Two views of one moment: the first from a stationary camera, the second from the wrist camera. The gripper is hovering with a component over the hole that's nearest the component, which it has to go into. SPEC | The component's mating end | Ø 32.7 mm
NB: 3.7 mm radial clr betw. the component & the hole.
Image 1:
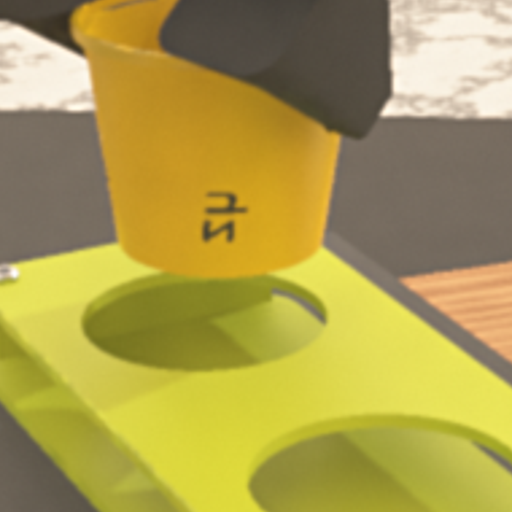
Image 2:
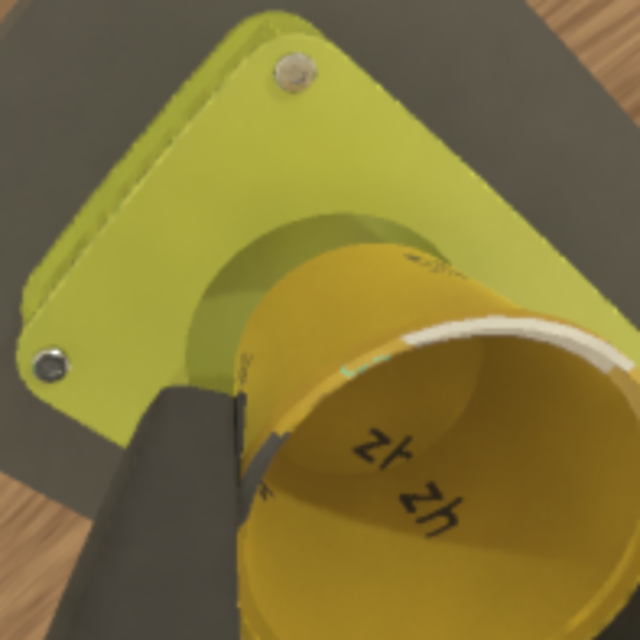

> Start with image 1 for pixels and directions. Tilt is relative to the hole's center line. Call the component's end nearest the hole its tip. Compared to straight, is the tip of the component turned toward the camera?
Yes
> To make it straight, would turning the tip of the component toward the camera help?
No
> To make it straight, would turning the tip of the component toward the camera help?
No
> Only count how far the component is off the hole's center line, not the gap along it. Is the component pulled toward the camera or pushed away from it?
pushed
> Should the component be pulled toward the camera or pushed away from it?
pulled
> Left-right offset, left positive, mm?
-3 mm
